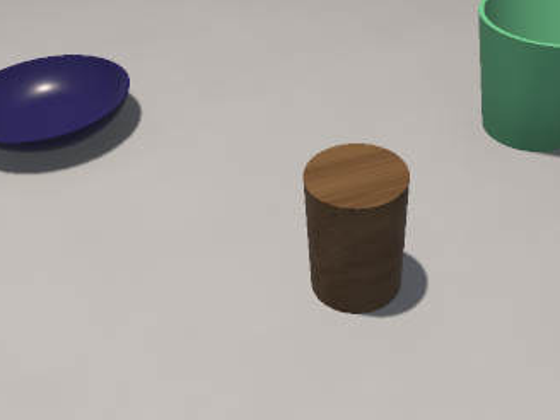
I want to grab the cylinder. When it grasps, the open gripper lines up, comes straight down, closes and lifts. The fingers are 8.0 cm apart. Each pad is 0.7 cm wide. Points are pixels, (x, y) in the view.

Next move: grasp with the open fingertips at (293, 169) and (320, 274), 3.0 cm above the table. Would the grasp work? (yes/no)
no
